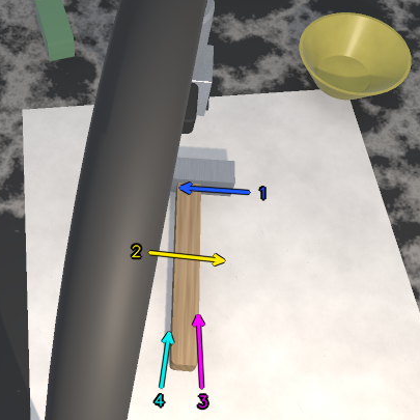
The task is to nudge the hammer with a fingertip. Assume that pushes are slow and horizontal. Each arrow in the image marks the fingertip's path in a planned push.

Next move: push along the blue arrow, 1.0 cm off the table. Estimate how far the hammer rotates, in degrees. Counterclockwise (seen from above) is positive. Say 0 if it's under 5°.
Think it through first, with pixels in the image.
The push goes from (248, 192) to (181, 187).
In the image, it goes mostly left.
The center of mass is at (191, 185).
The push's line passes through the center of mass.
Pushing left, through the center of mass, slides it with almost no turn.
Answer: 0
